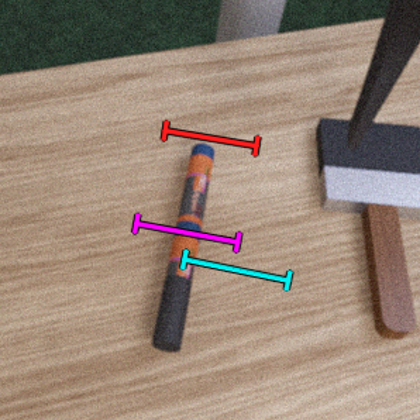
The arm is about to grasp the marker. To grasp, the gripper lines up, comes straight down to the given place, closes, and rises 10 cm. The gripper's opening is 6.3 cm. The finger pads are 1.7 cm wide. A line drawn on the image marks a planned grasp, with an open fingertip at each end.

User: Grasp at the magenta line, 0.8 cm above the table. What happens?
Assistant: It's held firmly, and lifts cleanly.
